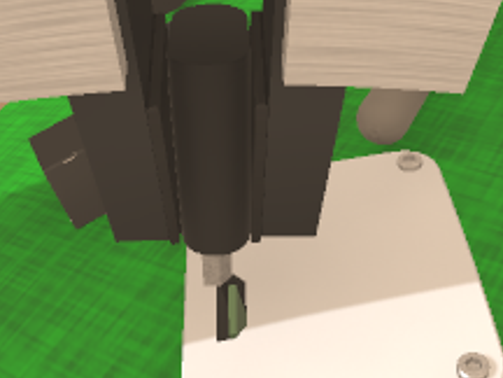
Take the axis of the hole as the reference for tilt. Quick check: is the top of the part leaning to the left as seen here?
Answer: No.
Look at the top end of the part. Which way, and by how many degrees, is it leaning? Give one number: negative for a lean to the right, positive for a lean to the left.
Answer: -13°
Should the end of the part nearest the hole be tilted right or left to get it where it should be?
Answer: right
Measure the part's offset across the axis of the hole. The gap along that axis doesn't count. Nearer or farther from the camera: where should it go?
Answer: nearer
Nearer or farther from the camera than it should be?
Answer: farther
